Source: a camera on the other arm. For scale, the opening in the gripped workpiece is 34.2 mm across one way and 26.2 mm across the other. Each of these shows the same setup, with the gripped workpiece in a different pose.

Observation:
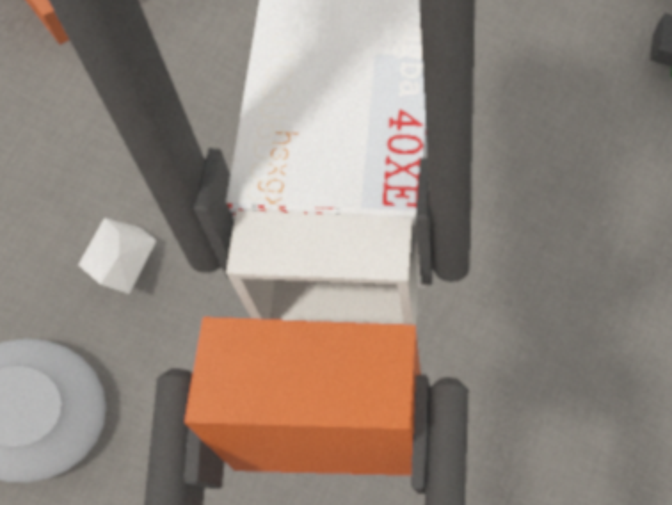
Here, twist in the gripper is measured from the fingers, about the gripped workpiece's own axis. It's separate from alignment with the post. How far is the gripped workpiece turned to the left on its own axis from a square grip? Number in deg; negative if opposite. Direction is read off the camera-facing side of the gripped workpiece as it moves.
0
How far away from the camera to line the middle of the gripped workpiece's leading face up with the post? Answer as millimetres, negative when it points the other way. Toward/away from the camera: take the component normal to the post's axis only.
0

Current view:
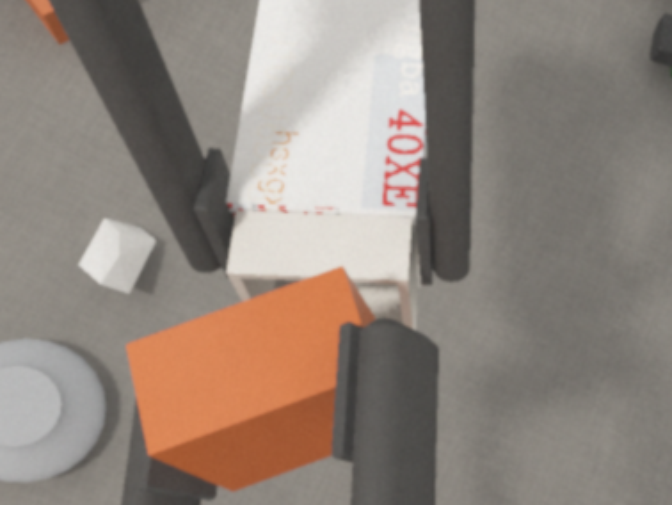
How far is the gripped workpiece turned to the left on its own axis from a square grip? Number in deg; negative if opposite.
-29
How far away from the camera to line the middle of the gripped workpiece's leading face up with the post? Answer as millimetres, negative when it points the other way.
9

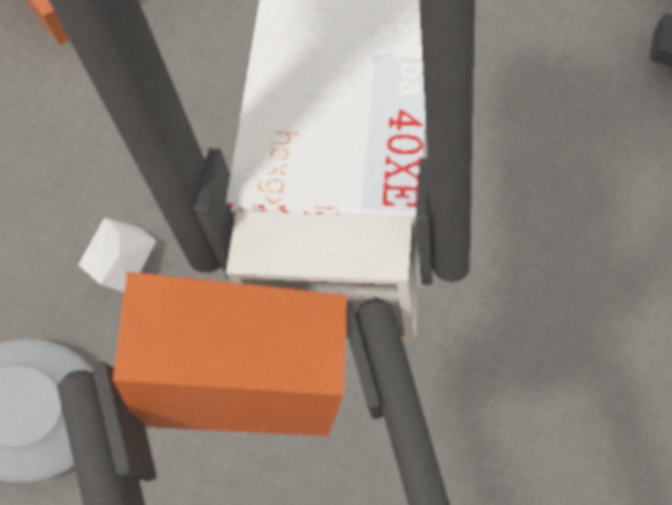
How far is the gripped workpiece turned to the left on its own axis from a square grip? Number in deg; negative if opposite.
-13

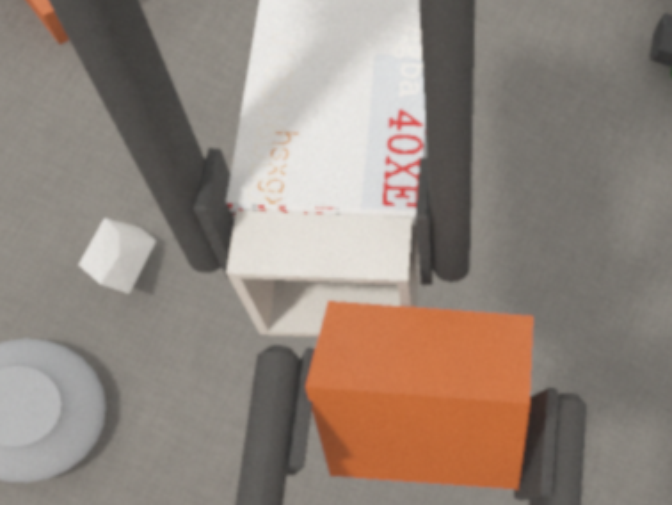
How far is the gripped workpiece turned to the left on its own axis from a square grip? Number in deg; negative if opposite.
18

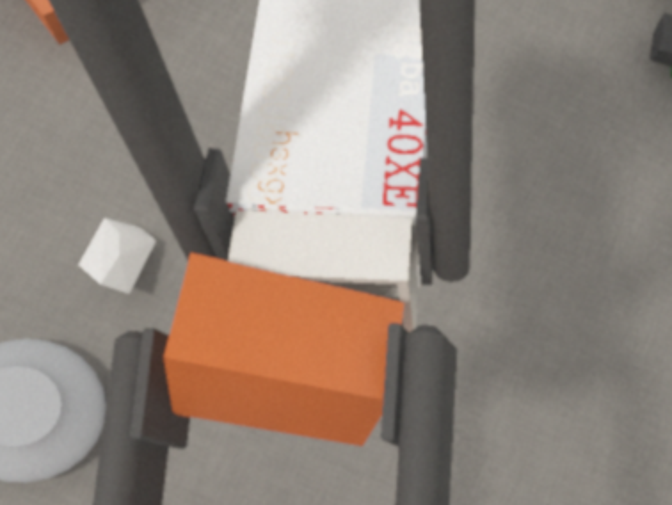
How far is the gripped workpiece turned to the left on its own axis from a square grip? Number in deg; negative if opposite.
-30
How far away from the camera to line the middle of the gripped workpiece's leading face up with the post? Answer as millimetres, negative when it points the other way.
1

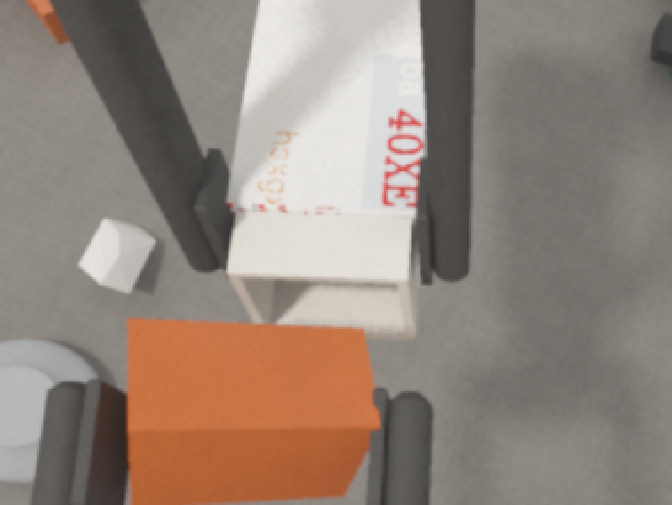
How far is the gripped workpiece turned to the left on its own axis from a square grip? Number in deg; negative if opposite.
-20
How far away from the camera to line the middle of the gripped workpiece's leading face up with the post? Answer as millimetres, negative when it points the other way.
5

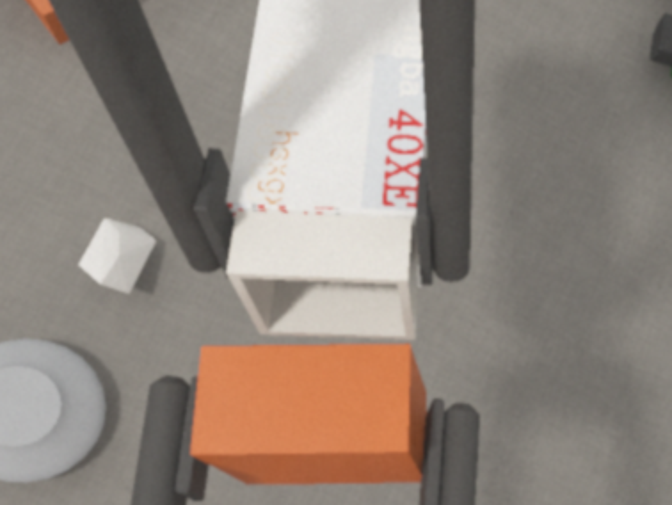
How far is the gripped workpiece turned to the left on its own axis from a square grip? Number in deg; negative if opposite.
12
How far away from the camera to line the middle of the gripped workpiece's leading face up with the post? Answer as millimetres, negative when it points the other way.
-2

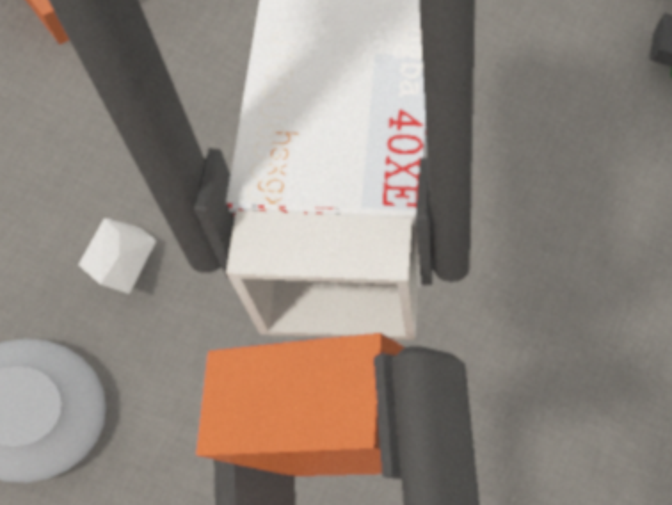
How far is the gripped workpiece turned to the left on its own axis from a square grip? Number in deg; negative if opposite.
-18
